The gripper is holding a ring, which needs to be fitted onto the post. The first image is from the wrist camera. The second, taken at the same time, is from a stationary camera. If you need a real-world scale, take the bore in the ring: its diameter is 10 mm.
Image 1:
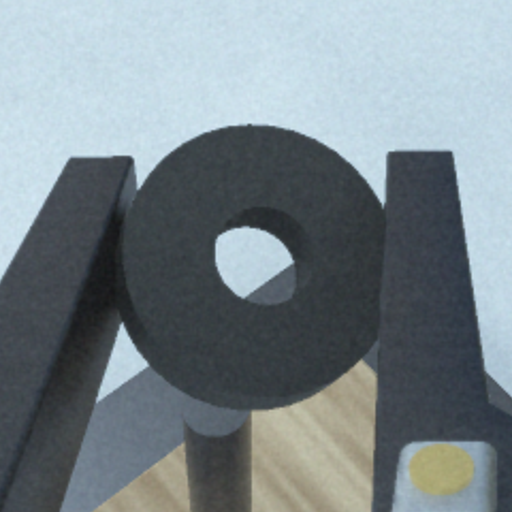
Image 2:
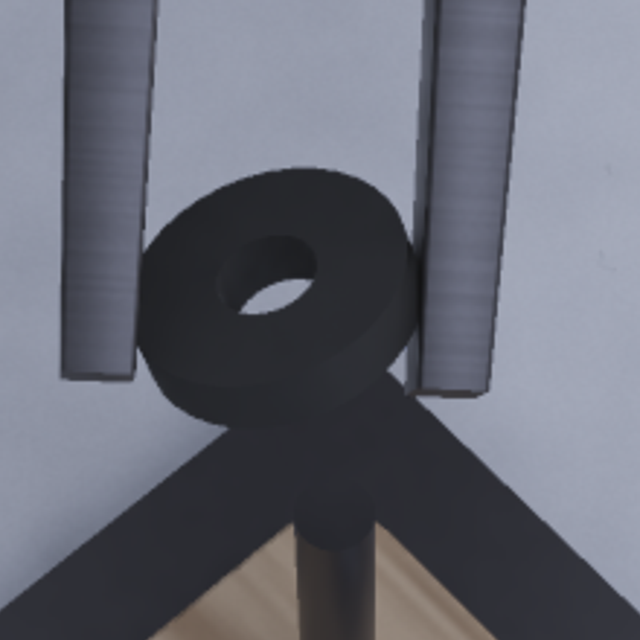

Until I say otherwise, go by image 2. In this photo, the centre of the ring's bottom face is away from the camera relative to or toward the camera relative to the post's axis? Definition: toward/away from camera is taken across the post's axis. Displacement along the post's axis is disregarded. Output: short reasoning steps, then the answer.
Image 2: bottom at [285, 318], post at [334, 513]
Image 1: bottom at [248, 274], post at [216, 403]
Let g be the gap along the axis, d the offset away from image 2's camera, and s the offset to the right in image 2
s ≈ -4.2 mm
In image 2 it looks 18.8 mm out along the axis: 0.44 g + 0.9 d + 0.01 s = 18.8
In image 1 it looks 12.5 mm out along the axis: 0.44 g - 0.9 d + 0.08 s = 12.5
Solving: g = 36.0 mm, d = 3.3 mm
Answer: away
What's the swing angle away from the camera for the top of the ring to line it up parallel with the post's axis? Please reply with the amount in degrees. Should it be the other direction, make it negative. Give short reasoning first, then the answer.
Bottom at [285, 318]
10 mm back along its center line: [256, 249]
If it were straight, that would be at [283, 266]
The difference has a component of 20.9 px away from the camera
At about 9.16 px/mm, that's 20.9 / 9.16 = 2.3 mm
Its top leans asin(2.3 / 10) = 13° that way, so its bottom points toward the camera
Answer: -13
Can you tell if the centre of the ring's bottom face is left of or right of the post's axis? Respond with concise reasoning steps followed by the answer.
Bottom at [285, 318], post at [334, 513]
Gap along the axis ≈ 36.2 mm
Pushed straight on, it lands at [293, 487]
Its miss has a component of 40.2 px left
Scale that way ≈ 9.58 px/mm
Offset = 40.2 / 9.58 = 4.2 mm
Answer: left
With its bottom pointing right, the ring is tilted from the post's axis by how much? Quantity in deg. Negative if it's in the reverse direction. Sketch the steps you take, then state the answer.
Bottom at [285, 318]
10 mm back along its center line: [256, 249]
If it were straight, that would be at [283, 266]
The difference has a component of 26.6 px left
At about 10.68 px/mm, that's 26.6 / 10.68 = 2.5 mm
Its top leans asin(2.5 / 10) = 14° that way, so its bottom points right
Answer: 14
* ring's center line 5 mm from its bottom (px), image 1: [261, 259]
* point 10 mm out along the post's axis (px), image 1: [214, 365]
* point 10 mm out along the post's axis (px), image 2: [333, 470]
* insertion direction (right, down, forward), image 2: [-0.07, 0.56, 0.82]
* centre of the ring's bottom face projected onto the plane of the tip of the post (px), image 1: [249, 428]
